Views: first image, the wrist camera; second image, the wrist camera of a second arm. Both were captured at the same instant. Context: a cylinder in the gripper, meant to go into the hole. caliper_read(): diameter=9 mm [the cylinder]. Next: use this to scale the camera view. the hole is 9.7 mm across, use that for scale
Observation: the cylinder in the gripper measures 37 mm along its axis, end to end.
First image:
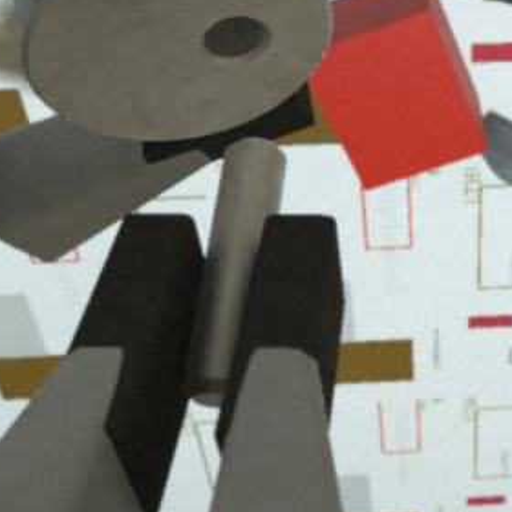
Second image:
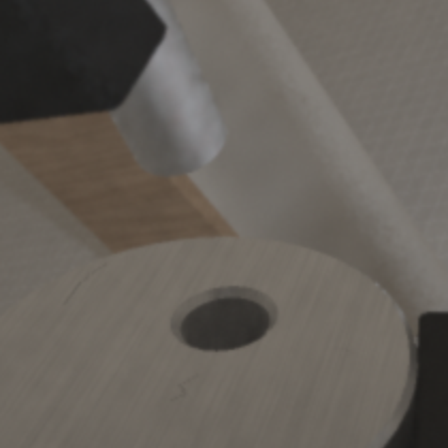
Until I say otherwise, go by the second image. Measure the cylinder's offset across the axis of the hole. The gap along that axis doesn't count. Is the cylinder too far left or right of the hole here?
left
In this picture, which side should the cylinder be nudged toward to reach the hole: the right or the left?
It should be nudged toward the right.
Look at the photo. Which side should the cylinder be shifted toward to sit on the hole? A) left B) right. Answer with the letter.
B
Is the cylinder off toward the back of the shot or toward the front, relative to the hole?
Toward the front
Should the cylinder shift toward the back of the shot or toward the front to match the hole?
Toward the back
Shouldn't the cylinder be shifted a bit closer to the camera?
No
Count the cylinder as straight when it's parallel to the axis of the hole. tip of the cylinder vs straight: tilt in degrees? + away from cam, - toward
+17°
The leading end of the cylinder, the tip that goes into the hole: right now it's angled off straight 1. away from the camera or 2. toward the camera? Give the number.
1
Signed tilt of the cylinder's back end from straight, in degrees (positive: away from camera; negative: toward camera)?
-17°
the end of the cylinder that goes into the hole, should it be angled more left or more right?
left
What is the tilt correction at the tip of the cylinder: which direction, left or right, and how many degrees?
Left, 13°
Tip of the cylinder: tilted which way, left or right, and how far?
13° to the right
